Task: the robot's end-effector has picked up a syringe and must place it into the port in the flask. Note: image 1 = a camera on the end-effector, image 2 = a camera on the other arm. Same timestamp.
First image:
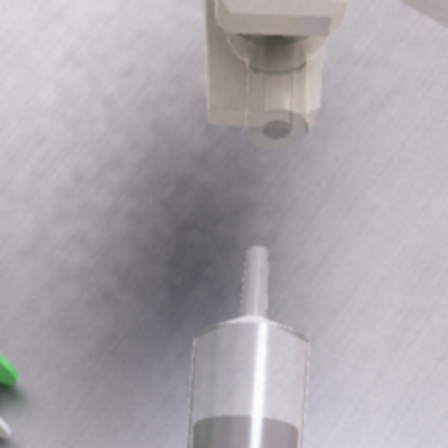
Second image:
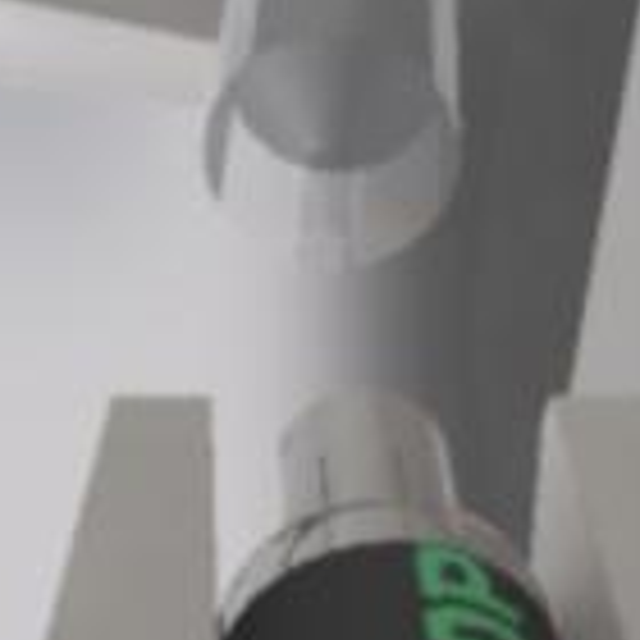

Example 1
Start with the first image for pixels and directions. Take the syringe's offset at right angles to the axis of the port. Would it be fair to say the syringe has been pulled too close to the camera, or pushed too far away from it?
pulled
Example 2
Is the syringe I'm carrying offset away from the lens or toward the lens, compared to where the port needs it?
It's offset toward the lens.
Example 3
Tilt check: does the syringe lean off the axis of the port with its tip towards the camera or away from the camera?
Towards
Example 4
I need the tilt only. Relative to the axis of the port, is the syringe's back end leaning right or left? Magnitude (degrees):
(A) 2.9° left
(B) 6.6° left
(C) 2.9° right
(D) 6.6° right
A
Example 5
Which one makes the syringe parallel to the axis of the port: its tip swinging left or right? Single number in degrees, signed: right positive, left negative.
-2.9
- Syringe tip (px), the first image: [257, 251]
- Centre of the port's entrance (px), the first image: [277, 129]
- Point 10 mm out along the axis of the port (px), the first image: [276, 197]
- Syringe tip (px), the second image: [323, 253]
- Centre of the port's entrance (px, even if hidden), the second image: [361, 463]
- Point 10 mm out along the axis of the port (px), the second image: [349, 367]
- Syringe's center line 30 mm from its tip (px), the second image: [338, 36]
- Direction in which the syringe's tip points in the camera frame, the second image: [-0.08, 0.54, -0.84]
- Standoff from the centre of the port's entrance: 18 mm
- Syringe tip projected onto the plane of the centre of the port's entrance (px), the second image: [341, 418]
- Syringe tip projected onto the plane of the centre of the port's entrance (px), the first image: [259, 124]
